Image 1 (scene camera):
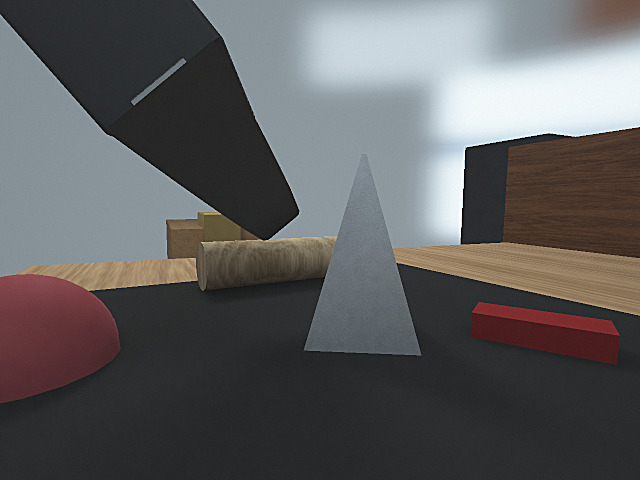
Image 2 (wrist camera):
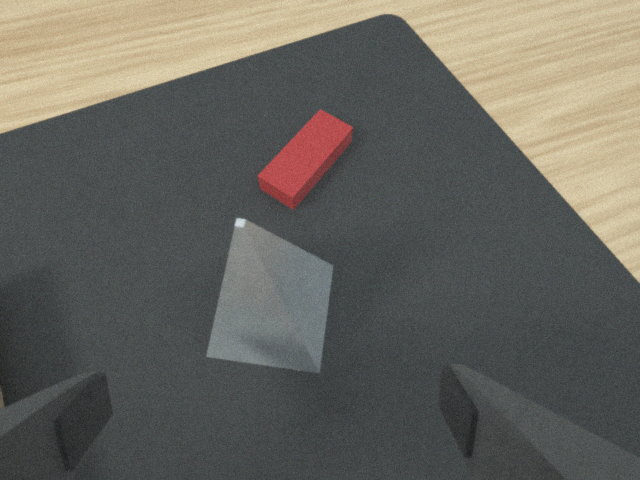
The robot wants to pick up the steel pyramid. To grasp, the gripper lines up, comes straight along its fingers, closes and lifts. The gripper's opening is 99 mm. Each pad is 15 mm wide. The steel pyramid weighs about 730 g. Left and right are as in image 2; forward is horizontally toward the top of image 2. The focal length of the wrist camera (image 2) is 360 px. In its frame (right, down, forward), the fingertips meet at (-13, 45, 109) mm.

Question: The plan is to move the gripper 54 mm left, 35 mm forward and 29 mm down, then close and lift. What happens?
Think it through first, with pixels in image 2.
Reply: Open fingertips: (33, 302) and (277, 298)
Their height above the table: 31 mm
Way in: a finger hits the steel pyramid at (285, 308).
Answer: A finger hits the steel pyramid on the way in.

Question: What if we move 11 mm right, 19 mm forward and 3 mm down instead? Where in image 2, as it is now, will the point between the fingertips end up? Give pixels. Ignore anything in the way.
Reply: (313, 328)

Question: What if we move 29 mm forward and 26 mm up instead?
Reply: (274, 267)

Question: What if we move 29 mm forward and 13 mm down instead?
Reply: (284, 304)

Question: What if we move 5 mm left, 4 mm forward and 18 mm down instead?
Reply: (269, 377)
